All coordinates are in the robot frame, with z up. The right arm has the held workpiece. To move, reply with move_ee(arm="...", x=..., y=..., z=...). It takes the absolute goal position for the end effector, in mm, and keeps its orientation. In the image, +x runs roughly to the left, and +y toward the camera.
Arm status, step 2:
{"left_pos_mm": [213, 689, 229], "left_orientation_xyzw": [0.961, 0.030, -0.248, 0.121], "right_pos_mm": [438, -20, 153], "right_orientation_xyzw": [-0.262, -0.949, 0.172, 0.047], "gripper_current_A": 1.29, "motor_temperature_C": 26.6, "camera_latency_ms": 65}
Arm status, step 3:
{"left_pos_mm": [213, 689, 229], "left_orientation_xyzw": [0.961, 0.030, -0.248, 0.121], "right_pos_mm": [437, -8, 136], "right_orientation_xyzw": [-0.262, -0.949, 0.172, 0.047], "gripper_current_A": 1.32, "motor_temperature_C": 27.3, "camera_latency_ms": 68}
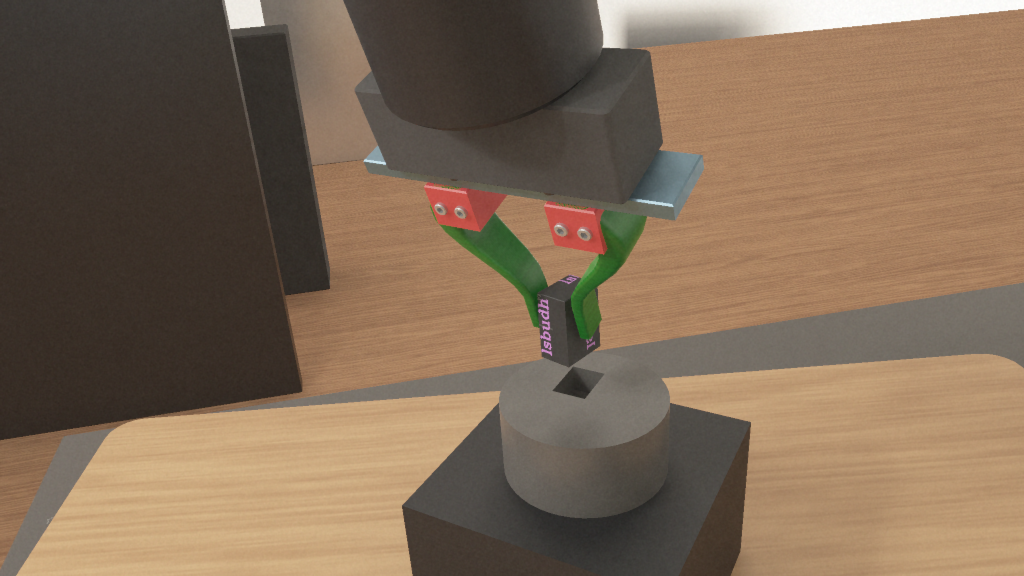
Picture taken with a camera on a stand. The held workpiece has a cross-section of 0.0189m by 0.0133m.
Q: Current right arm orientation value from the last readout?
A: [-0.262, -0.949, 0.172, 0.047]
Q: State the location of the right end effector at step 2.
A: [438, -20, 153]
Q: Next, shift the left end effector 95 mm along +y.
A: move_ee(arm="left", x=213, y=784, z=229)
